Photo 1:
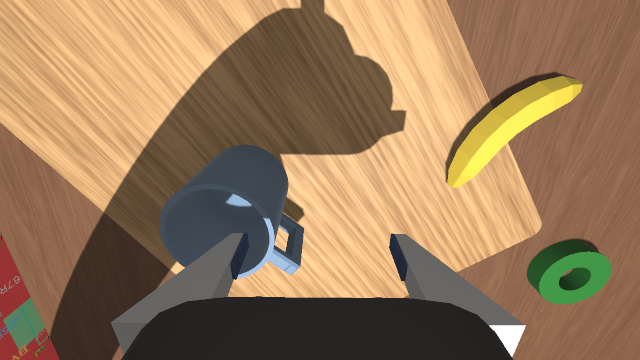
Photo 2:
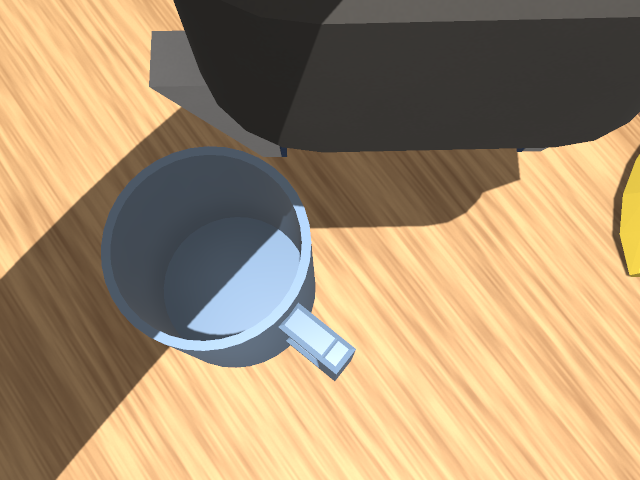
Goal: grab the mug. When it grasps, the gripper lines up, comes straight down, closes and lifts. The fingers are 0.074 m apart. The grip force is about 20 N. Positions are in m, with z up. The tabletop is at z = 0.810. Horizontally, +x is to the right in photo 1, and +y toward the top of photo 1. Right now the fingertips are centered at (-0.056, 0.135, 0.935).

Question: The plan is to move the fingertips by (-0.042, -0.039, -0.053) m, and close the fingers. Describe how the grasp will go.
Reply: It's held firmly, and lifts cleanly.

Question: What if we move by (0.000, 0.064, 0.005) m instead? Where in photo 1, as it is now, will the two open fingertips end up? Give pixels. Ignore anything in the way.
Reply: (229, 118) and (407, 119)

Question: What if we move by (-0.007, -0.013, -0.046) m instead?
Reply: (256, 215) and (362, 216)

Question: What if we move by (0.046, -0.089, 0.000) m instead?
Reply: (333, 352) and (446, 353)

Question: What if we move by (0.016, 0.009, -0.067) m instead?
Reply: (291, 175) and (391, 175)
